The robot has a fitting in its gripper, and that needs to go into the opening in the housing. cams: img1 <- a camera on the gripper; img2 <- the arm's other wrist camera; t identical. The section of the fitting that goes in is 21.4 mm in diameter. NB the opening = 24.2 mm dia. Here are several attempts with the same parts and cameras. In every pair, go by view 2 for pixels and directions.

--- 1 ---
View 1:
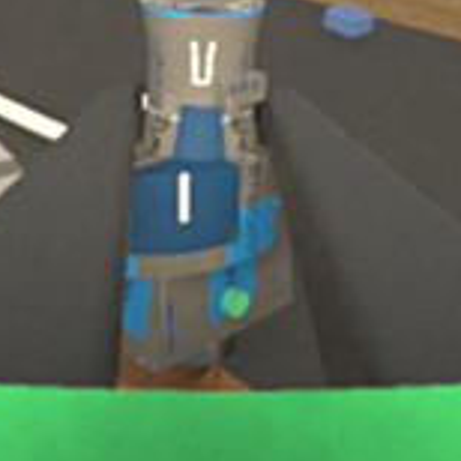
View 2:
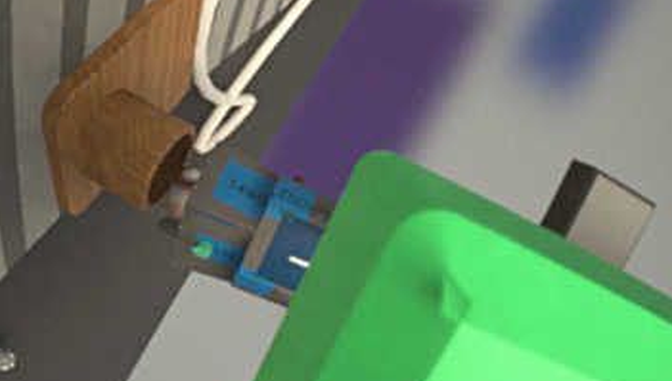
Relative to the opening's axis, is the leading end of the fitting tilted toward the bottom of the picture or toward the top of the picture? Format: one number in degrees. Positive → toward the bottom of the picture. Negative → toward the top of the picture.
7
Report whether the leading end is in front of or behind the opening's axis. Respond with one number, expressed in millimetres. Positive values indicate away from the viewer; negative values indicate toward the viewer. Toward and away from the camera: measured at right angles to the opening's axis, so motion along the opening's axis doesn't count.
2
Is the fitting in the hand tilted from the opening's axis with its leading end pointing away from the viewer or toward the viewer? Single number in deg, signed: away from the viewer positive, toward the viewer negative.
-7
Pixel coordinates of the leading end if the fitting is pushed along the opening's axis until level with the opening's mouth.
(160, 190)
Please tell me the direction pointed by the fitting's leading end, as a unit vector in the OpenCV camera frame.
[-0.91, -0.40, -0.10]

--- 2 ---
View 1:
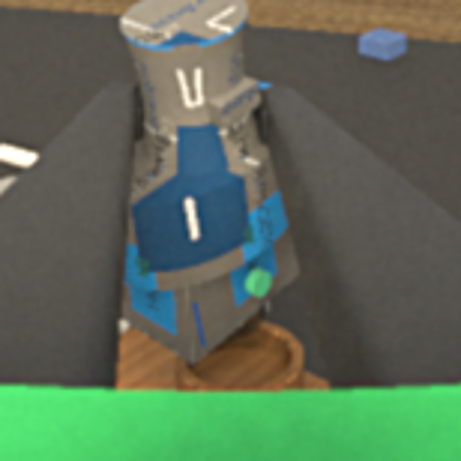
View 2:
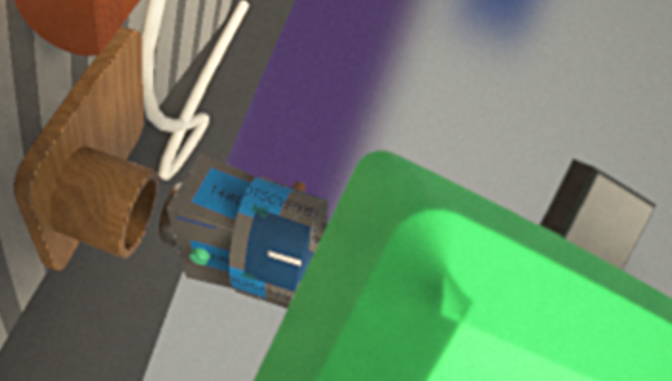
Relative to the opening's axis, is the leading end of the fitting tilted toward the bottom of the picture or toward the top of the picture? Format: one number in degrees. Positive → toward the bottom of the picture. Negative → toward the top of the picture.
1
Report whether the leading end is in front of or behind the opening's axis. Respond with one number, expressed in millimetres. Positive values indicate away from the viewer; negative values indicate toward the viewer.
5
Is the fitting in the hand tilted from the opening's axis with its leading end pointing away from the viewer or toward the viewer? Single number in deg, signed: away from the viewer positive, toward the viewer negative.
10
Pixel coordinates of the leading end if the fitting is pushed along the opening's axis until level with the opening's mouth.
(149, 203)
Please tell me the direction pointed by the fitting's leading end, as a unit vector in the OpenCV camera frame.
[-0.94, -0.31, 0.16]

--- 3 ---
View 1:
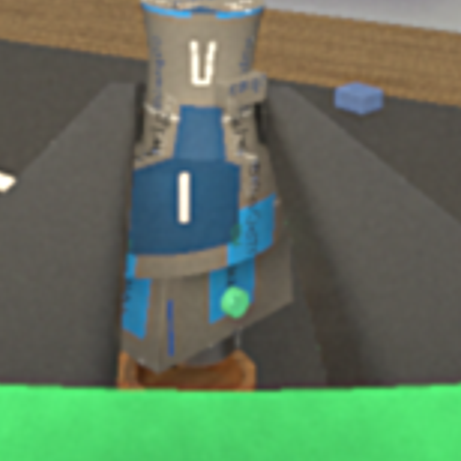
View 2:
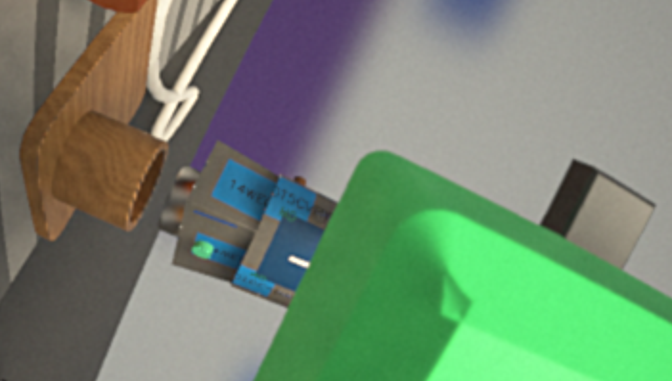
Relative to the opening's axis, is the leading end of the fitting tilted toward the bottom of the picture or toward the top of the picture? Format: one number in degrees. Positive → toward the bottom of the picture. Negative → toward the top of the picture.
0
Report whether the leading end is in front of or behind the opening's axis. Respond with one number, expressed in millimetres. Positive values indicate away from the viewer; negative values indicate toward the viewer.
0
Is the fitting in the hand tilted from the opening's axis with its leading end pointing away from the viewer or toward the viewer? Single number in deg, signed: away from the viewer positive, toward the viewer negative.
0
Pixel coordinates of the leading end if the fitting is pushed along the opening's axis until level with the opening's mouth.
(147, 186)
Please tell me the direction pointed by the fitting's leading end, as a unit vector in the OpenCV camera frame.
[-0.91, -0.40, -0.10]

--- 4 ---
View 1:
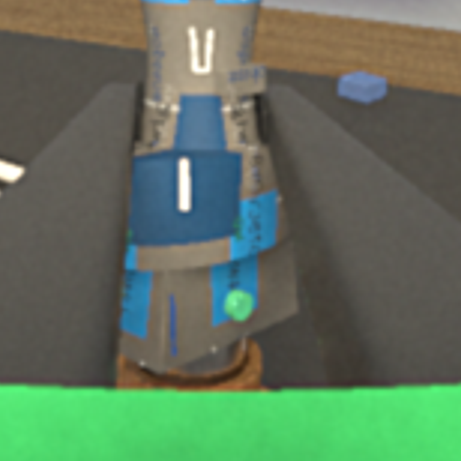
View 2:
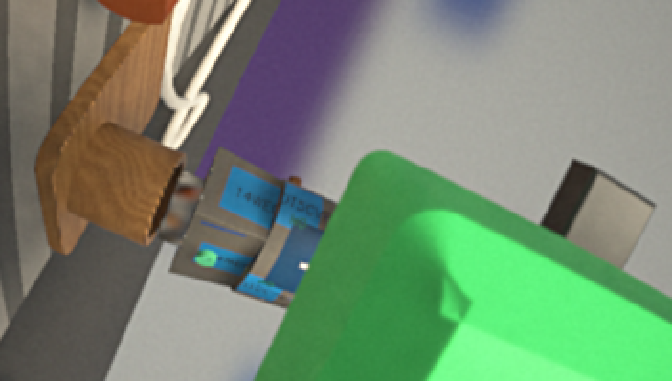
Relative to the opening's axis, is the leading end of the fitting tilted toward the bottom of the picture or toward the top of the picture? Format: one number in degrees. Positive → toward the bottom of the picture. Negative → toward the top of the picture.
3
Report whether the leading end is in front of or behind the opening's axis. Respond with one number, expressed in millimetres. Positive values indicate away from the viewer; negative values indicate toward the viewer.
-2
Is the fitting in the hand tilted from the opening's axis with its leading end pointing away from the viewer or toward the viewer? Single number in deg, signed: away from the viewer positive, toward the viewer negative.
-7
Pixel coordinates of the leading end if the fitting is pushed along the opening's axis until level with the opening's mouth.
(164, 202)
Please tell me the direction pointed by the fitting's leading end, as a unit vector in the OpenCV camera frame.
[-0.91, -0.35, -0.22]

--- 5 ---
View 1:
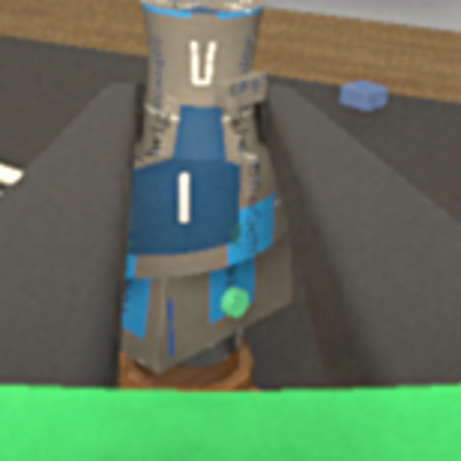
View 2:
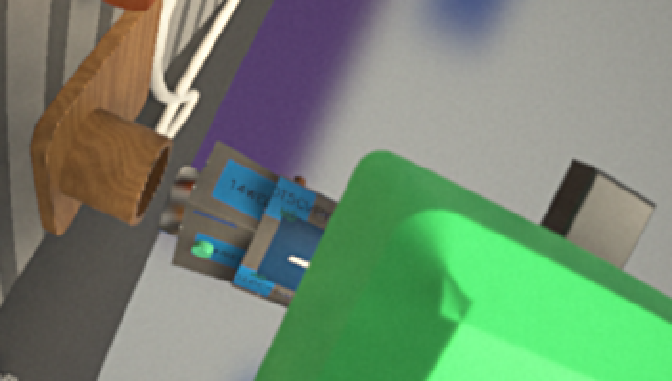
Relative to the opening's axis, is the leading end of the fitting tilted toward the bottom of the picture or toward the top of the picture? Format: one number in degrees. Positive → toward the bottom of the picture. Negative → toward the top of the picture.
0
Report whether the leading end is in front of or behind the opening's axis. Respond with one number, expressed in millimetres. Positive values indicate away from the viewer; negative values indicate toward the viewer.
-5
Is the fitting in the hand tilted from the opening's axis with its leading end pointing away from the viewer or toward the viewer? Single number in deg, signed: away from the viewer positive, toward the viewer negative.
0
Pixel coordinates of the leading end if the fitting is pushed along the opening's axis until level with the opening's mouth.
(148, 186)
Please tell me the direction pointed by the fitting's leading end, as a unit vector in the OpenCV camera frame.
[-0.91, -0.40, -0.10]

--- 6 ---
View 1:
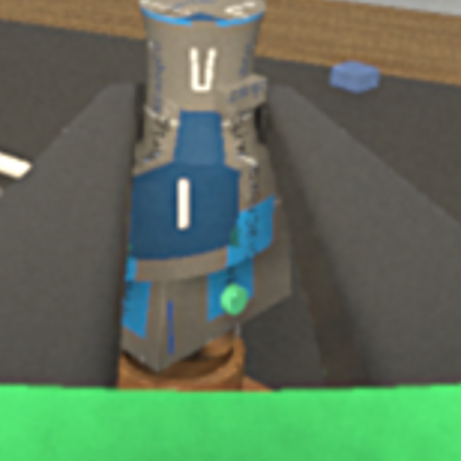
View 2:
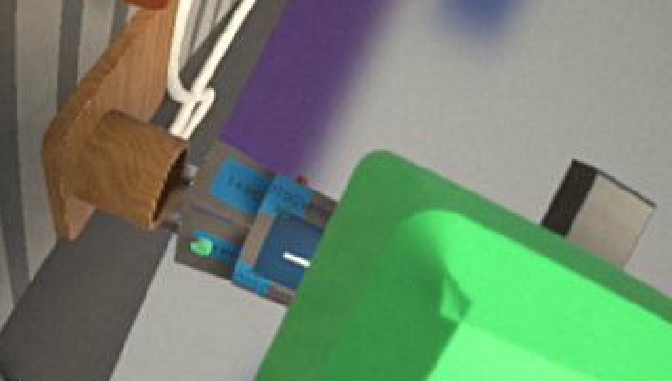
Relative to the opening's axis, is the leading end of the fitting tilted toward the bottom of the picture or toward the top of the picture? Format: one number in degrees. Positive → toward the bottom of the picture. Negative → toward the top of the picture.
-1
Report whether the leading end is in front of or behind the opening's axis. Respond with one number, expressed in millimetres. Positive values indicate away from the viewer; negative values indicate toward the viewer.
4
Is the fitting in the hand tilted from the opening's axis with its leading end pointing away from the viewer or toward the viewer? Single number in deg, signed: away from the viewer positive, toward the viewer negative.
3
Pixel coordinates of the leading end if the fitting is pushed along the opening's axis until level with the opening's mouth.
(169, 192)
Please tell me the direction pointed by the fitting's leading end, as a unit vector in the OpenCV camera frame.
[-0.91, -0.41, -0.04]
